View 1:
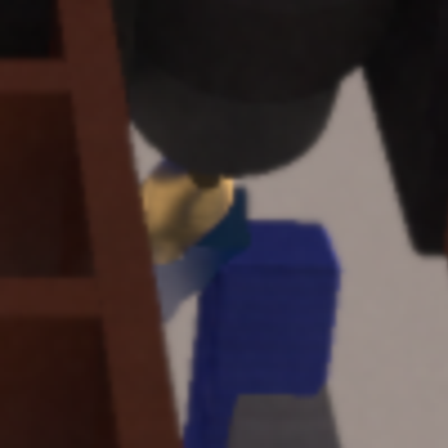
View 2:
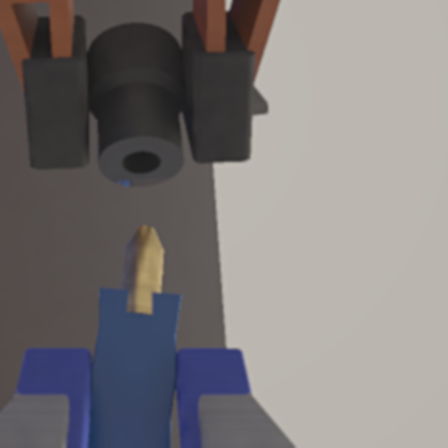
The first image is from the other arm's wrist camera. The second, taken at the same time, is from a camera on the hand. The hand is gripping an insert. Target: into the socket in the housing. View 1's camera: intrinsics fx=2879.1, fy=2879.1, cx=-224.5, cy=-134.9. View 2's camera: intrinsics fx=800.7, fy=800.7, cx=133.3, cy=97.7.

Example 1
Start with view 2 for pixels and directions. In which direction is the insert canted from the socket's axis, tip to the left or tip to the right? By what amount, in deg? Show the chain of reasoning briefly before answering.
Tip at (146, 228)
20 mm back along its center line: (134, 371)
If it were straight, that would be at (155, 363)
The difference has a component of 21.6 px to the left
At about 7.67 px/mm, that's 21.6 / 7.67 = 2.8 mm
Its rear end leans asin(2.8 / 20) = 8° that way, so its tip points to the right
Final answer: 8° right

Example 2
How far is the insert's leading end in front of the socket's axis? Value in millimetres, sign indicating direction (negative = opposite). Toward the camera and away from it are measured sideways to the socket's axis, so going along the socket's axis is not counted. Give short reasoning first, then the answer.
View 2: tip at (146, 228), socket at (141, 162)
View 1: tip at (205, 173), socket at (226, 81)
Let g be the gap along the axis, d the offset away from view 2's camera, and s the offset to the right in view 2
s ≈ 0.0 mm
In view 2 it looks 9.5 mm out along the axis: 0.82 g + 0.58 d = 9.5
In view 1 it looks 6.1 mm out along the axis: 0.49 g - 0.84 d - 0.21 s = 6.1
Solving: g = 11.8 mm, d = -0.4 mm
Final answer: 0.4

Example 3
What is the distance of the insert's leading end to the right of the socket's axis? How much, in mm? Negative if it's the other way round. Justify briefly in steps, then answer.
Tip at (146, 228), socket at (141, 162)
Gap along the axis ≈ 11.8 mm
Pushed straight in, it lands at (141, 161)
Its miss has a component of 0.3 px to the right
Scale that way ≈ 6.49 px/mm
Offset = 0.3 / 6.49 = 0.0 mm
Final answer: 0.0

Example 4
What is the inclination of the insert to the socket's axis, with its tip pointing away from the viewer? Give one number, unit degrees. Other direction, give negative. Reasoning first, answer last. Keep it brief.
If it were straight, the insert would be seen about 59° from end-on
It's seen about 70° from end-on
Its rear end leans 70 - 59 = 11° away from the viewer, so its tip points toward the viewer
Final answer: -11

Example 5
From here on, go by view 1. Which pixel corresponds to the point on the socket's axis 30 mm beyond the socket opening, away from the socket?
(175, 287)

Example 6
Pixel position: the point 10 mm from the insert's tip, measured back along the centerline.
(167, 214)

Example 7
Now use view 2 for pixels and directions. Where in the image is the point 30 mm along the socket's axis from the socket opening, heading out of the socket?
(153, 350)

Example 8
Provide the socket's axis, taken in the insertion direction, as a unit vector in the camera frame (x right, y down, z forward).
[-0.05, -0.77, 0.64]

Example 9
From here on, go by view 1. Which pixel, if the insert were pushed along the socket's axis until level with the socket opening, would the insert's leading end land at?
(226, 85)
